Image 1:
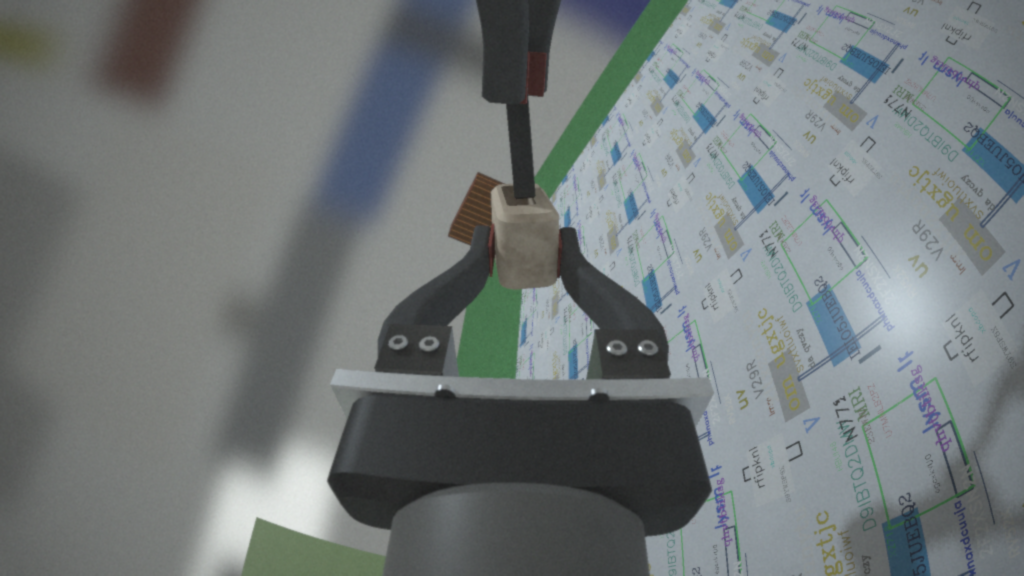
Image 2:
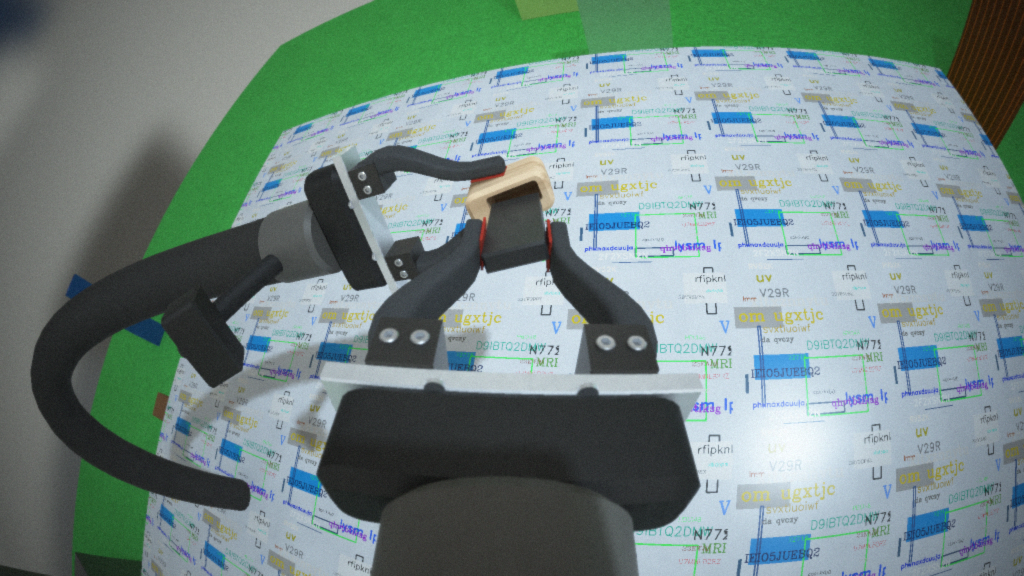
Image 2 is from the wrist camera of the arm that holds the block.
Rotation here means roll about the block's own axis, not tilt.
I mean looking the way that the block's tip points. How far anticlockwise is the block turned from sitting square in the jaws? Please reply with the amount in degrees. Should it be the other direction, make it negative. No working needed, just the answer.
16.6

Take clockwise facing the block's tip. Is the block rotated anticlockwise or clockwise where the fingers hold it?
Clockwise
